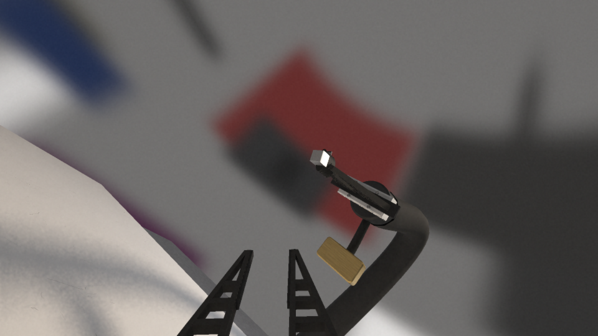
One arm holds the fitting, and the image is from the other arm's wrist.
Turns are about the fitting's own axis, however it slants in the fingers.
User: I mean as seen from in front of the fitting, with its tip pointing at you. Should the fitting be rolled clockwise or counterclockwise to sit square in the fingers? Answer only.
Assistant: Clockwise
